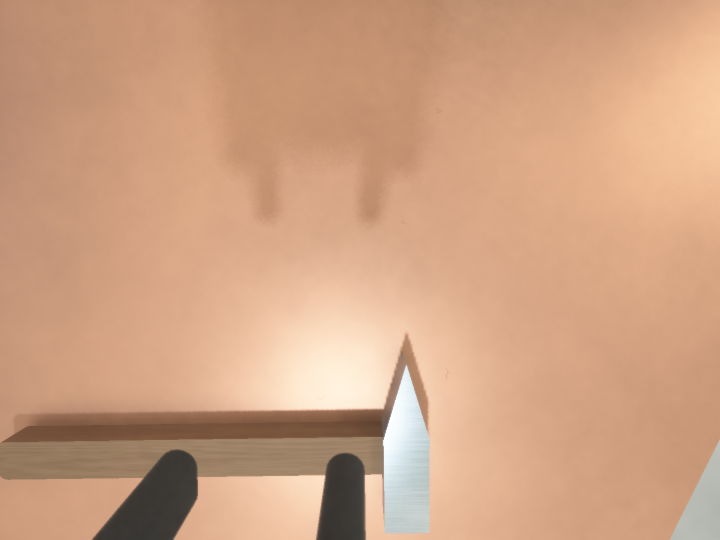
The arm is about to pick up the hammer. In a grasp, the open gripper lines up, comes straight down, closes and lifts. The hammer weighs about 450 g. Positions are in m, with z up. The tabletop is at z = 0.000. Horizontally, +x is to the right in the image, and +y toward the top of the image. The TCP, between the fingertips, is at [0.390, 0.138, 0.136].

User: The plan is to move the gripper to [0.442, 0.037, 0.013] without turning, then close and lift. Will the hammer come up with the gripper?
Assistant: Yes.

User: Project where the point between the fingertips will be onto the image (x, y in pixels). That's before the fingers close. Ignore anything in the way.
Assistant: [401, 513]
